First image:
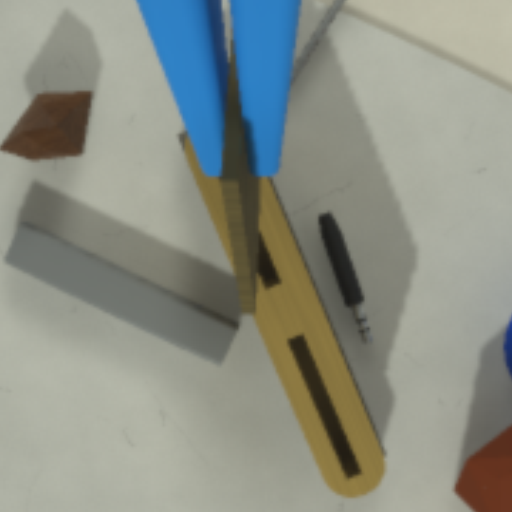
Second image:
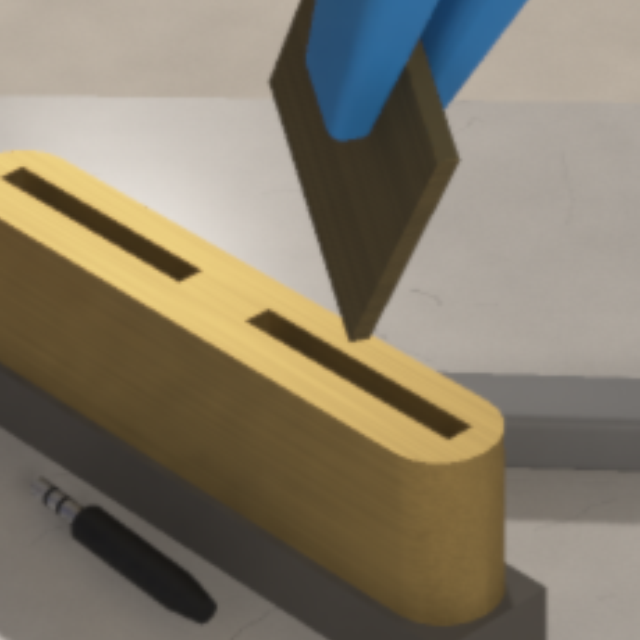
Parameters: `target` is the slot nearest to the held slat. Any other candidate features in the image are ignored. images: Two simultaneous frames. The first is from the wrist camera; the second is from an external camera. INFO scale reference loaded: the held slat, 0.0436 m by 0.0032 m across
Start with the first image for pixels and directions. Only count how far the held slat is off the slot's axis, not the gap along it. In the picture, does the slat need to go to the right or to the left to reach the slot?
It needs to go to the left.
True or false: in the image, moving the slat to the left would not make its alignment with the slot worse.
True
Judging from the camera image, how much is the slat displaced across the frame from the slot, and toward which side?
3.0 mm toward the right
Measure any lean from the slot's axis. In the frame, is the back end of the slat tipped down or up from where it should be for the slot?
up
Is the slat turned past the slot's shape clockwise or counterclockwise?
clockwise
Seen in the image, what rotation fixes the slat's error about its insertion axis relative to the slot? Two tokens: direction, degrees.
anticlockwise 24
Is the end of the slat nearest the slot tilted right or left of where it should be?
right
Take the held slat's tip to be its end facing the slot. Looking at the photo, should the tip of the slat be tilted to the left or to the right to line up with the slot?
To the left.
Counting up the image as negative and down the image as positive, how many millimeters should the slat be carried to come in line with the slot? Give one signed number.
-5.6 mm
